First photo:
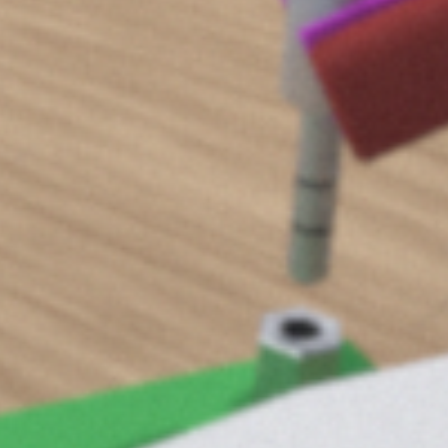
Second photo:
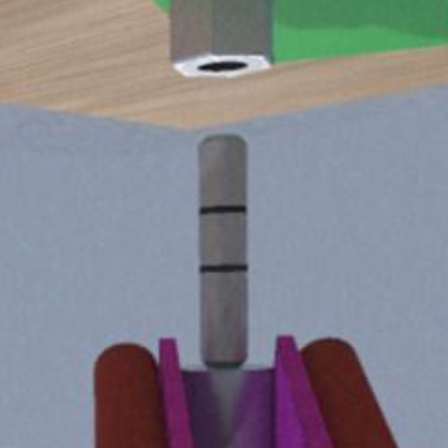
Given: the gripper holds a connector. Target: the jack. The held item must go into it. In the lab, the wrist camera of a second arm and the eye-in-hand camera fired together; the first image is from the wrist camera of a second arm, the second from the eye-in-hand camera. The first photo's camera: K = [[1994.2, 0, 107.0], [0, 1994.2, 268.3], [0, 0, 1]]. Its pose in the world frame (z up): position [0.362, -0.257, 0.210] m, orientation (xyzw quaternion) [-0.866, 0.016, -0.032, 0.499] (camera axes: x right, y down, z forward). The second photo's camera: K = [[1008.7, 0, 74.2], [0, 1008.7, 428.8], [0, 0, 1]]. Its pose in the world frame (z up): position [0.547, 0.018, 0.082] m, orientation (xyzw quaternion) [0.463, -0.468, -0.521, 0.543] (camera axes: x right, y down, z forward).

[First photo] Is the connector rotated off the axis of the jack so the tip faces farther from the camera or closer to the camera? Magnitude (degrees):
0 deg
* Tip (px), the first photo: [306, 278]
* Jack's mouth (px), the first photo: [300, 329]
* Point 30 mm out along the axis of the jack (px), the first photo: [319, 150]
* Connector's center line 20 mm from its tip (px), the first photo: [319, 157]
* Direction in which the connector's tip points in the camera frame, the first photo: [-0.04, 0.87, 0.50]
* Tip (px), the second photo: [222, 136]
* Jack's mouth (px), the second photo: [222, 66]
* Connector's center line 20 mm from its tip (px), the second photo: [223, 291]
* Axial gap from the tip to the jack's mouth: 8.9 mm
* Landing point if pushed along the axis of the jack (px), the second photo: [222, 66]
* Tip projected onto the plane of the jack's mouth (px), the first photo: [301, 329]
